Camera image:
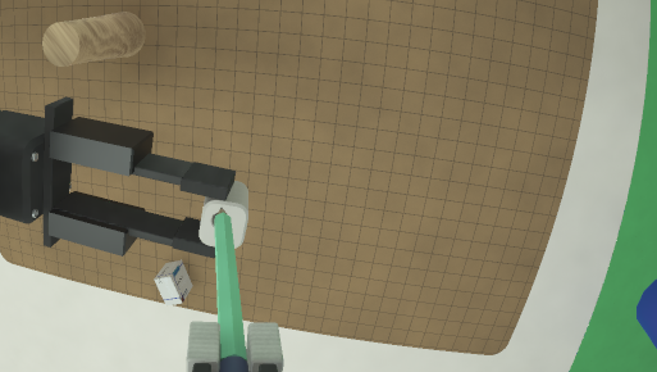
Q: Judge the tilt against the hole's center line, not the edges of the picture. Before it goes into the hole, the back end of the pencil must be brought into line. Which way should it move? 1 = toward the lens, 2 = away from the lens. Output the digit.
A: 2

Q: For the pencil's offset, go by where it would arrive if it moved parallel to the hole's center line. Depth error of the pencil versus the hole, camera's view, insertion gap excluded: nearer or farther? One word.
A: nearer

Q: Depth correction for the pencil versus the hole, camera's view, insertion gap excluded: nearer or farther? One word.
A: farther

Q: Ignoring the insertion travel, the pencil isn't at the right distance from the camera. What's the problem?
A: It's too close to the camera.

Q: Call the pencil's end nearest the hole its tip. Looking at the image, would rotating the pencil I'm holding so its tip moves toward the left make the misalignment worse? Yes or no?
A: Yes
